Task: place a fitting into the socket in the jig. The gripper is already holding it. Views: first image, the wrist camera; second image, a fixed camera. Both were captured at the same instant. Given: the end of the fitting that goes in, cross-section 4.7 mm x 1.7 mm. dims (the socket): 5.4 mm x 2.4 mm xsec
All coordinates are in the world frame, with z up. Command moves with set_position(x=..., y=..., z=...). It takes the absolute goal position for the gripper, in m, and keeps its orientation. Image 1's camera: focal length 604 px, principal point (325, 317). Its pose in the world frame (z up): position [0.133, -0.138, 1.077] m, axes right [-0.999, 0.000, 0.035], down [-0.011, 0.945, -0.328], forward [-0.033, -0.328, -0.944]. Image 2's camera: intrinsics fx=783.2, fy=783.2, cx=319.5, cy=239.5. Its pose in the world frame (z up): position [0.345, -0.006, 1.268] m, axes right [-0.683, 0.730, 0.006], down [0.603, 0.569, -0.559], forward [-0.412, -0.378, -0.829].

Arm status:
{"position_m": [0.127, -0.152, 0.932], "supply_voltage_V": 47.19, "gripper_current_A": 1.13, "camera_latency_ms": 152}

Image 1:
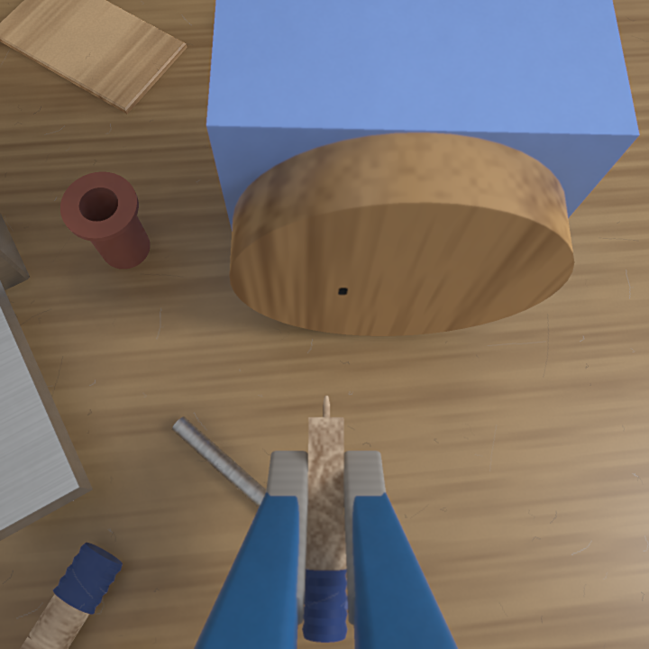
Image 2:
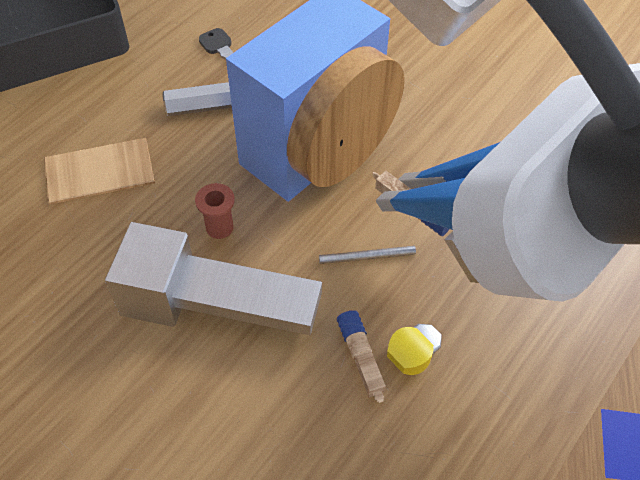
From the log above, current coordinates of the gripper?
[0.127, -0.152, 0.932]
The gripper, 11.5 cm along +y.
set_position(x=0.127, y=-0.037, z=0.932)
